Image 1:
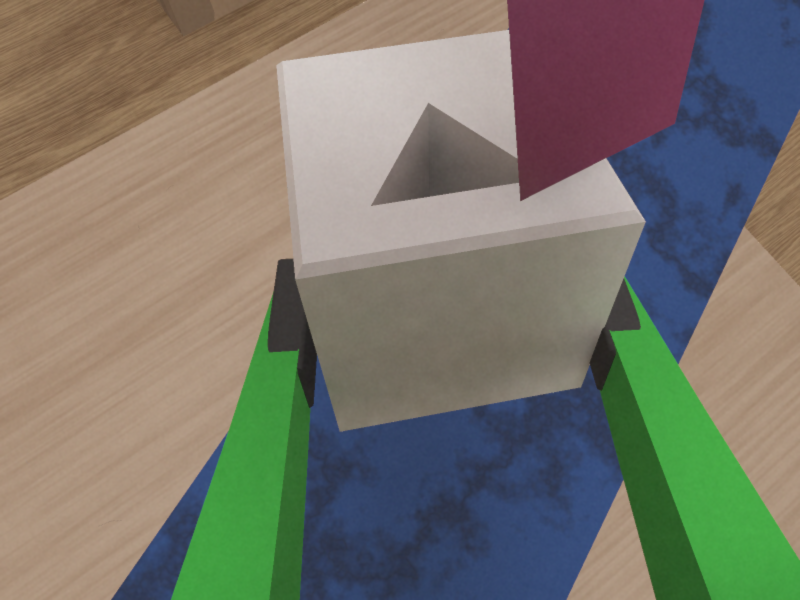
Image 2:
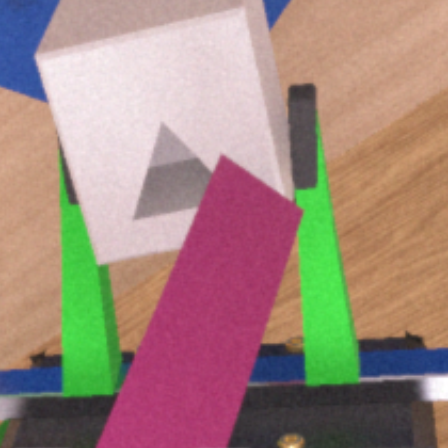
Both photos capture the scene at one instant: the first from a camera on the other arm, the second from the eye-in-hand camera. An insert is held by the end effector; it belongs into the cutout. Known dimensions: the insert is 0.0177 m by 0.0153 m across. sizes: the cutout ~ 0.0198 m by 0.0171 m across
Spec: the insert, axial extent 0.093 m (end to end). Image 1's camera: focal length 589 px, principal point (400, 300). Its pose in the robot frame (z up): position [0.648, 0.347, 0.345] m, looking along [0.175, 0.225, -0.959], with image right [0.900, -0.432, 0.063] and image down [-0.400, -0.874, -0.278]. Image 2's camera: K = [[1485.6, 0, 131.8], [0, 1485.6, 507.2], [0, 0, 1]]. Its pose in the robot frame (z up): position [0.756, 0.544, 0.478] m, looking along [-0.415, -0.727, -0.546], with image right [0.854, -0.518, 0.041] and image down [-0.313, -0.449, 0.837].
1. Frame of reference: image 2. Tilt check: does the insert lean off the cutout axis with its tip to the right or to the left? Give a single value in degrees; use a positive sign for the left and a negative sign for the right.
-8
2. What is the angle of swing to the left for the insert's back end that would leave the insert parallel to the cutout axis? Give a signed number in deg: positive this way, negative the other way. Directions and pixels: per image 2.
-8
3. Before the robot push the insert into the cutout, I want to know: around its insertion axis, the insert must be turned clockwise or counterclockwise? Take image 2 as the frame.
Clockwise
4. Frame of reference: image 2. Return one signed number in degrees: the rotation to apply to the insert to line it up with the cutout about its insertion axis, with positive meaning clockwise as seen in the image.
13
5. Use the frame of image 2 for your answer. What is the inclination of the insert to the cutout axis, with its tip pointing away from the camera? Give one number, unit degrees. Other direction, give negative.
-9
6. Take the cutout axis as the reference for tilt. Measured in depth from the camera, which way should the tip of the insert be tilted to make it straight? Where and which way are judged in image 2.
Away from the camera
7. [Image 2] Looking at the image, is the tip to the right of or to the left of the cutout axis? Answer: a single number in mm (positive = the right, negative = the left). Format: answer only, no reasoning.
13
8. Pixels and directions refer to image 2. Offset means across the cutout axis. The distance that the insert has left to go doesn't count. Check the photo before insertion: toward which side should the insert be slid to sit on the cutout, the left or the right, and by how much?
The left, 13 mm
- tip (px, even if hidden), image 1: (569, 138)
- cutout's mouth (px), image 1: (448, 159)
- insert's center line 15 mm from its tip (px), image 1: (574, 10)
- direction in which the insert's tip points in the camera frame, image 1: [0.21, 0.49, 0.84]
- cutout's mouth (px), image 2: (177, 180)
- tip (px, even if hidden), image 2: (248, 198)
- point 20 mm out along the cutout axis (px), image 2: (168, 229)
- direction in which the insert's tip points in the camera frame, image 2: [0.26, -0.67, 0.69]
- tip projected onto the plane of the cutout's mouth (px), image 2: (249, 189)
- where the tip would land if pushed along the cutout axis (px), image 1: (563, 167)
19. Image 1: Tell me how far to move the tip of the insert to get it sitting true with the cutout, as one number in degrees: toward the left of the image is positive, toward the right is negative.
8°
